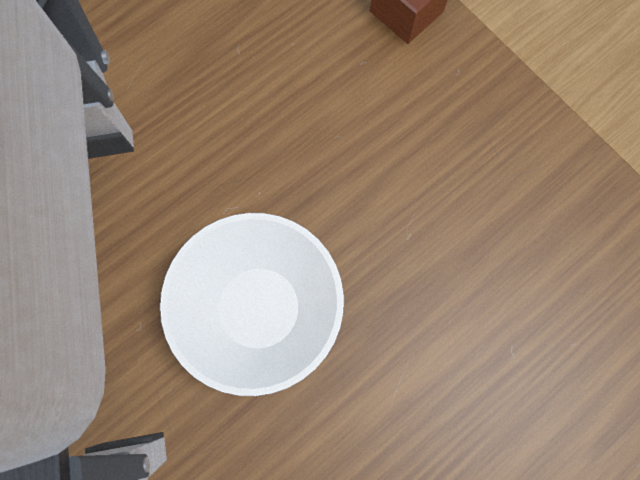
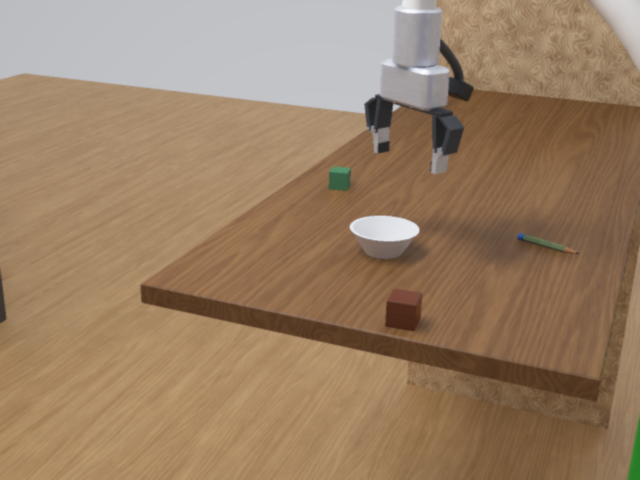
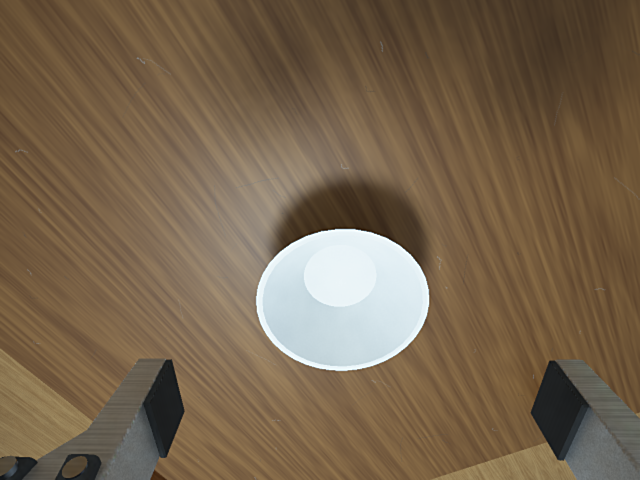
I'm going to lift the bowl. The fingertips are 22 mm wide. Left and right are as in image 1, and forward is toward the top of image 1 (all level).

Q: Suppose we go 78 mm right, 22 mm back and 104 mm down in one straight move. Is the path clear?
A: No
